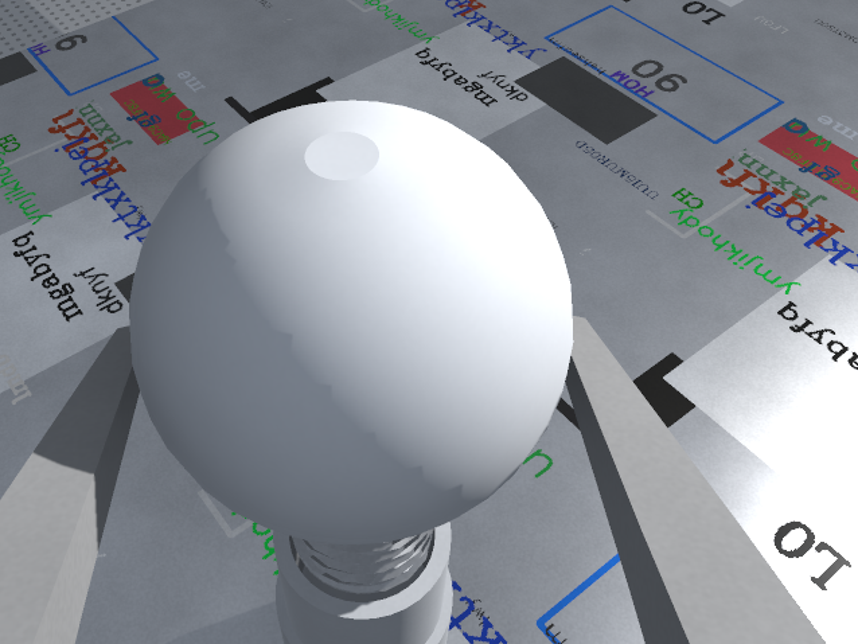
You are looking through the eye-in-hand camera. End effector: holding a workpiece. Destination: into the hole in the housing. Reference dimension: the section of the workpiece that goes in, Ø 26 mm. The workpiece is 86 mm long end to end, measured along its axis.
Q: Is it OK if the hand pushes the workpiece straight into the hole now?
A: Yes. It's lined up and straight, so slide it straight in.
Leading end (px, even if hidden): (362, 527)
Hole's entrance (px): (361, 530)
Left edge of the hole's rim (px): (289, 532)
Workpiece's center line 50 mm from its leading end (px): (353, 361)
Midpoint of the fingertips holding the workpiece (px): (351, 330)
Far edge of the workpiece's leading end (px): (360, 470)
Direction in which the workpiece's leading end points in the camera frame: [0.04, 0.65, 0.76]
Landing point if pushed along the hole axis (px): (362, 530)
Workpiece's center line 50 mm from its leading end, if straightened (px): (357, 362)
